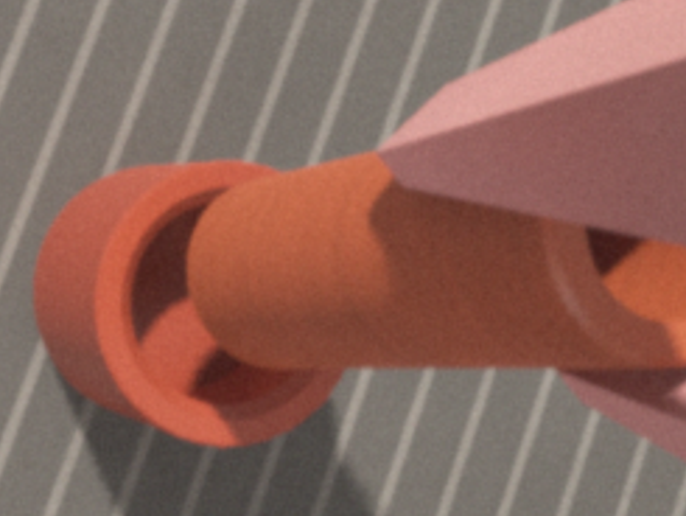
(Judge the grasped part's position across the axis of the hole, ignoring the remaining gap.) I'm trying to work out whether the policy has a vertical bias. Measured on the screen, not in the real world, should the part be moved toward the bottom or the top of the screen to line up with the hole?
Bottom
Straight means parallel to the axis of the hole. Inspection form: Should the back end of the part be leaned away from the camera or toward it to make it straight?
The back end should be leaned 3° toward the camera.
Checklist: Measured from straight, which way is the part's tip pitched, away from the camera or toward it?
The tip is pitched 3° toward the camera.
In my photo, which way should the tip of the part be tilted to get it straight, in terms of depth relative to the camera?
Away from the camera
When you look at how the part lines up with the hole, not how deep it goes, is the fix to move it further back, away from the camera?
No
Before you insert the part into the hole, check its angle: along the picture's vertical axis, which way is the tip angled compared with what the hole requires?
Down
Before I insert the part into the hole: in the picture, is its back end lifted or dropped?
Lifted
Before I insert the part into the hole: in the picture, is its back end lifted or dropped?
Lifted
